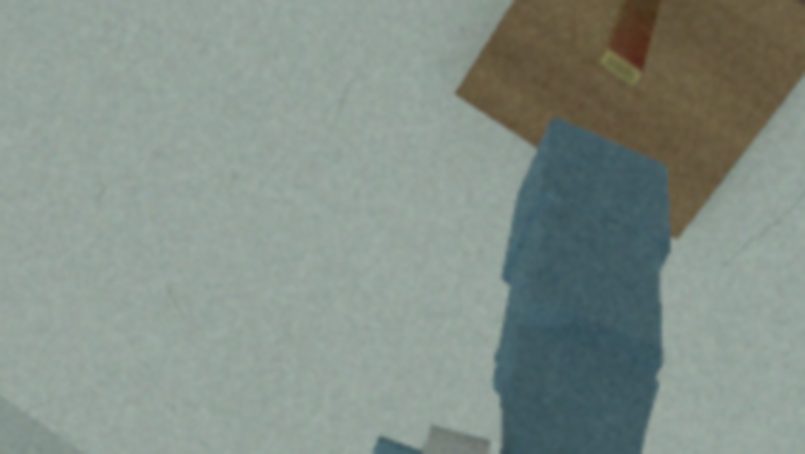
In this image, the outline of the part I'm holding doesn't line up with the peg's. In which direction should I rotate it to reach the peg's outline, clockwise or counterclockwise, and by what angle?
Clockwise, 9°.
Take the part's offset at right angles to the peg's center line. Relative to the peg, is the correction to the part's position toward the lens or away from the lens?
Toward the lens
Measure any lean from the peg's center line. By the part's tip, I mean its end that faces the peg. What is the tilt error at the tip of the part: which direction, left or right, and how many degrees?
Left, 5°
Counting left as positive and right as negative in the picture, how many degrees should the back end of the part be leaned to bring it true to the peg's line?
5°
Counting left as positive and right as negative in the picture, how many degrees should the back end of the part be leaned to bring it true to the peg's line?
5°
